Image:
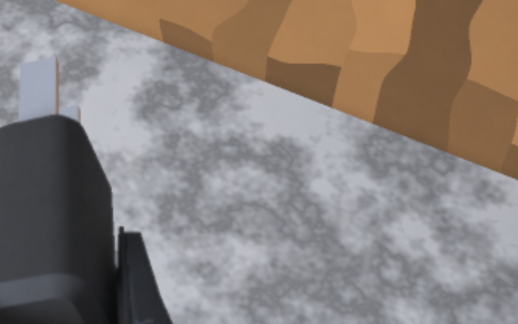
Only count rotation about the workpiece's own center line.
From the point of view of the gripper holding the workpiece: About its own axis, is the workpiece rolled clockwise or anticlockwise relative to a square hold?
anticlockwise
